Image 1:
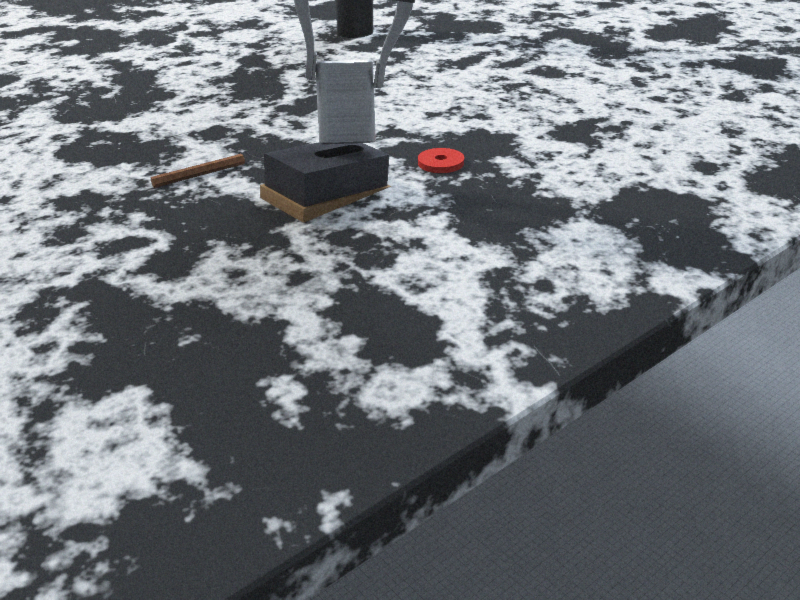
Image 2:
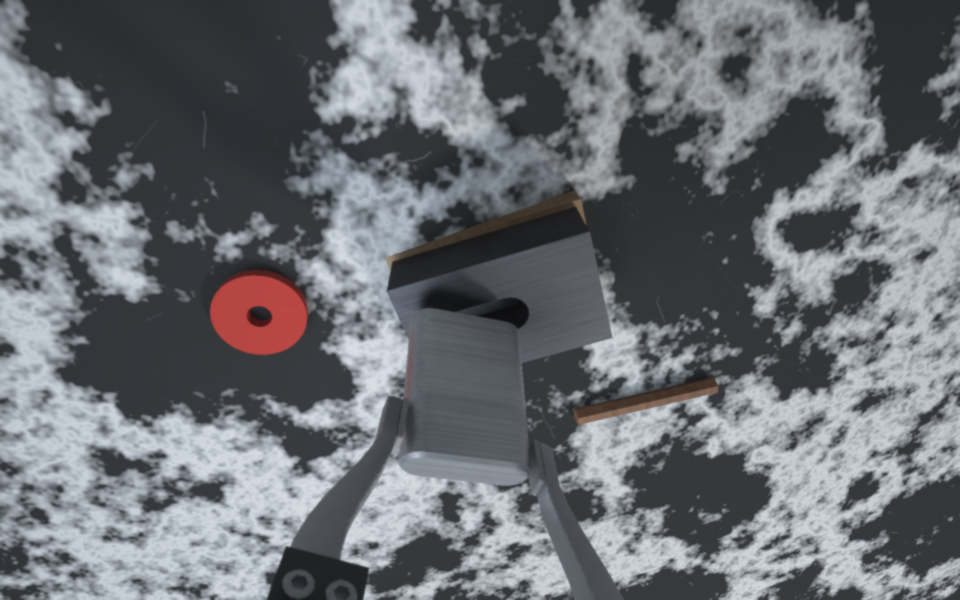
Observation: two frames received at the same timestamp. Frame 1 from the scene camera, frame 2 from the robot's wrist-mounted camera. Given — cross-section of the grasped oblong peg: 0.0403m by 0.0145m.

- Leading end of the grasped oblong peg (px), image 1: [347, 143]
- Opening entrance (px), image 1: [339, 151]
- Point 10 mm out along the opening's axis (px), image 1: [340, 137]
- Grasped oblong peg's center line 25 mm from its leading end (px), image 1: [346, 107]
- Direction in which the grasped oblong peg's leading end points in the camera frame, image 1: [0.03, 0.97, 0.22]
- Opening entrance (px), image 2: [476, 323]
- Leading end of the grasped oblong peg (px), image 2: [465, 325]
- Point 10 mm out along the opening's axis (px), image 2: [477, 339]
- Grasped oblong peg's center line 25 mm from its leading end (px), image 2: [465, 383]
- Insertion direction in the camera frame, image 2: [-0.05, -0.51, 0.86]
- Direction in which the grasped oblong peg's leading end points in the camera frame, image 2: [-0.02, -0.74, 0.67]
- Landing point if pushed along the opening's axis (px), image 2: [464, 315]
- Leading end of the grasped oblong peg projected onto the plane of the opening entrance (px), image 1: [347, 152]
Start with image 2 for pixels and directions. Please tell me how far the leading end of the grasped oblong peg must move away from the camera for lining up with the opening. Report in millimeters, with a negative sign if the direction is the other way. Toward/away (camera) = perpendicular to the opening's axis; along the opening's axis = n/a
4.1
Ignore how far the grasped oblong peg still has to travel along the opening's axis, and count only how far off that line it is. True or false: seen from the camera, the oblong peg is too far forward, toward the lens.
True
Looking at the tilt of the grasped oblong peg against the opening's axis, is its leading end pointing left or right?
Right
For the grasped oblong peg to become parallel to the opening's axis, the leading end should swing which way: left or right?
Left
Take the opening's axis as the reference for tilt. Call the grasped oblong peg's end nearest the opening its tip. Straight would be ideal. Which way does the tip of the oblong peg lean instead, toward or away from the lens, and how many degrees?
Toward the lens, 16.7°
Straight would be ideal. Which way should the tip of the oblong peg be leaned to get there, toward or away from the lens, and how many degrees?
Away from the lens, 16.7°
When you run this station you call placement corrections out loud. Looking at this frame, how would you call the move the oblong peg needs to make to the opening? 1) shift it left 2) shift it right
2
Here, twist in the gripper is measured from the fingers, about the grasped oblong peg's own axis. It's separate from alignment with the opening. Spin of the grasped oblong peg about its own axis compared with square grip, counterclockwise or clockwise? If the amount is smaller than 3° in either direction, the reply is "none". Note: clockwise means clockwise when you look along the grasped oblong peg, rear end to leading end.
Counterclockwise
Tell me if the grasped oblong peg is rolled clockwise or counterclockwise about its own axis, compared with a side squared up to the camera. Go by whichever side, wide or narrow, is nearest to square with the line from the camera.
Clockwise
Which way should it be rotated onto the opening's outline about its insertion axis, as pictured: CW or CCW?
CCW
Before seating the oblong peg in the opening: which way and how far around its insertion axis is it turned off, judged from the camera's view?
clockwise 33.4°
